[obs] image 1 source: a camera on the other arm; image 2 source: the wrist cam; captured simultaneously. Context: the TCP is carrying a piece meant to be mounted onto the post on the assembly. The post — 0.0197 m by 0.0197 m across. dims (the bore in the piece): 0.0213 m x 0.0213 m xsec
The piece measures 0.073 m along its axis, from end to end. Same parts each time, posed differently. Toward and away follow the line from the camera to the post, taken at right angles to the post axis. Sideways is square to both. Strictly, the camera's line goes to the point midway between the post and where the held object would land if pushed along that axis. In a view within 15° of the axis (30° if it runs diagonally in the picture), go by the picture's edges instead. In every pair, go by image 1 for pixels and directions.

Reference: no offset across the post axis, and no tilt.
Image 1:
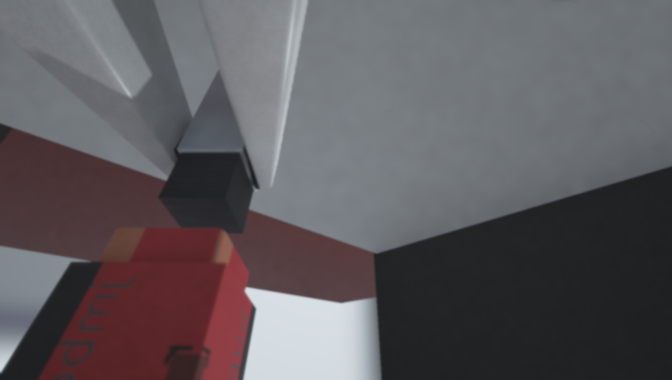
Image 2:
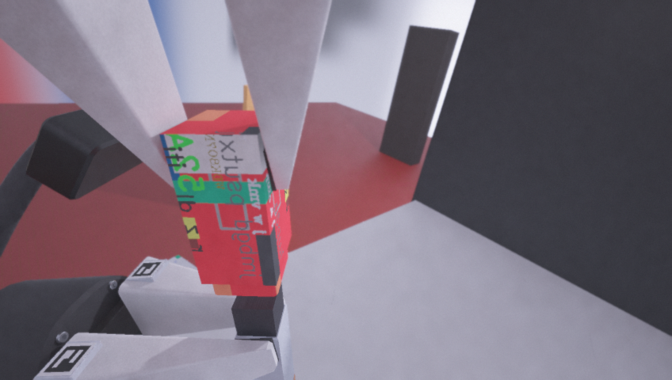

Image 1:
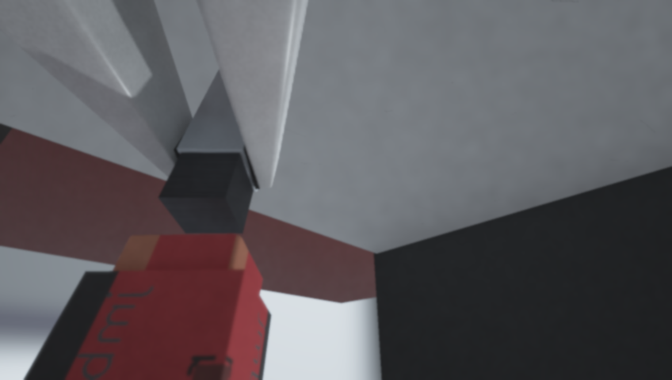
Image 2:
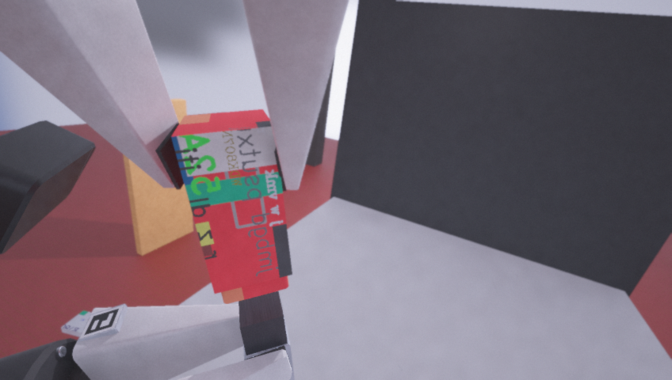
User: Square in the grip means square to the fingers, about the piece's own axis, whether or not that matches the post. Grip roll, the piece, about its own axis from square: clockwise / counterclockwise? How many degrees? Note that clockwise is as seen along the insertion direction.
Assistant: counterclockwise, 21°
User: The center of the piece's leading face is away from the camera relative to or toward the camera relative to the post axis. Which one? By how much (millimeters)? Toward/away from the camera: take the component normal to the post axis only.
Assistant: toward, 2 mm

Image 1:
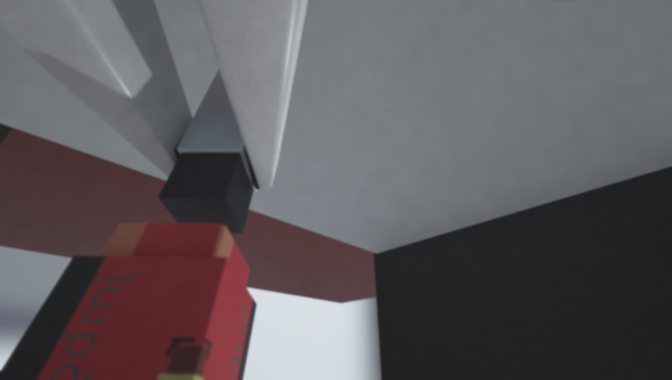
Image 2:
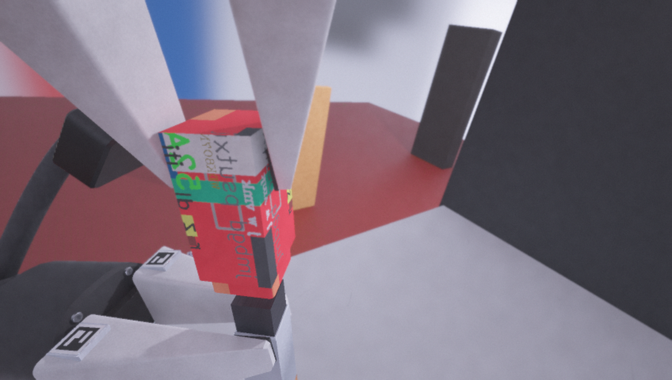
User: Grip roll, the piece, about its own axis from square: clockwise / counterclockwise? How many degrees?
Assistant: clockwise, 6°
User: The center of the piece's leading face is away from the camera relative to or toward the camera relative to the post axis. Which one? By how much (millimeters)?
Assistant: 0 mm

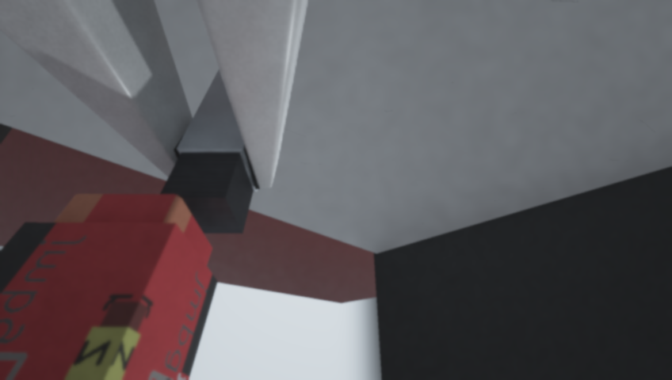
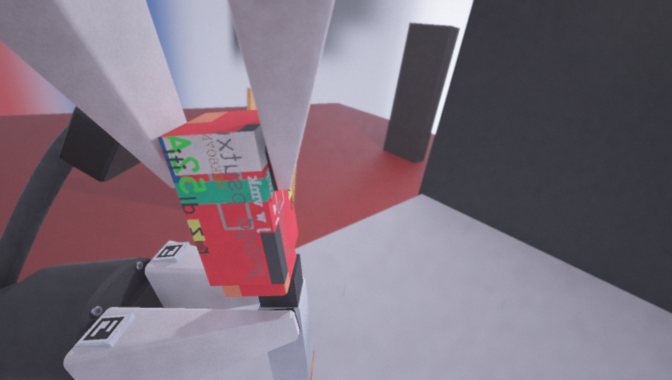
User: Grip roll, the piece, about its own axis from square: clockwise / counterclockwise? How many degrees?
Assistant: 0°

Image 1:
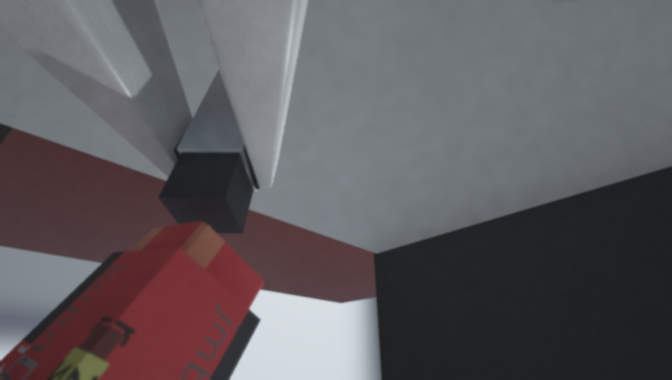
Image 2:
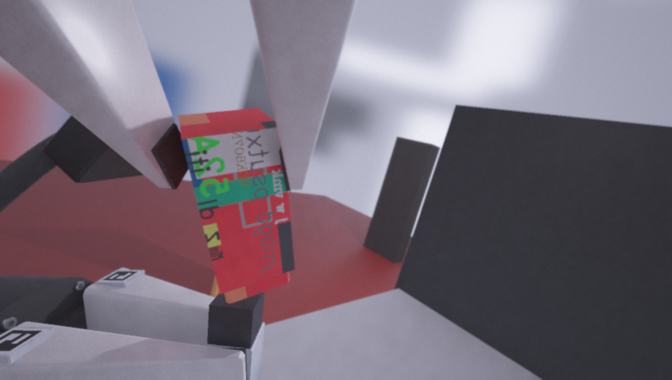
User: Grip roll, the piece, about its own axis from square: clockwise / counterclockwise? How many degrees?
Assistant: counterclockwise, 29°
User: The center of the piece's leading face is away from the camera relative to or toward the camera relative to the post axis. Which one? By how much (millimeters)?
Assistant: away, 3 mm
